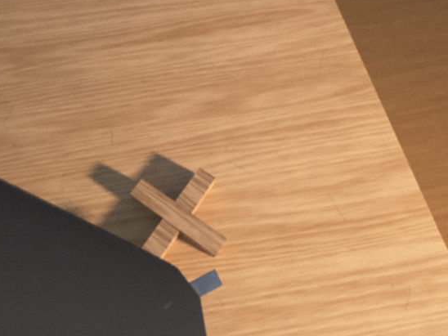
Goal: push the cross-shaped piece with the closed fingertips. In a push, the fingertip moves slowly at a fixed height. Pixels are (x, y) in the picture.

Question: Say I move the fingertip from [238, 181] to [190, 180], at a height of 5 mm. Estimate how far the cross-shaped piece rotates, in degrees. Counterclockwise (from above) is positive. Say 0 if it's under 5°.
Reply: 31
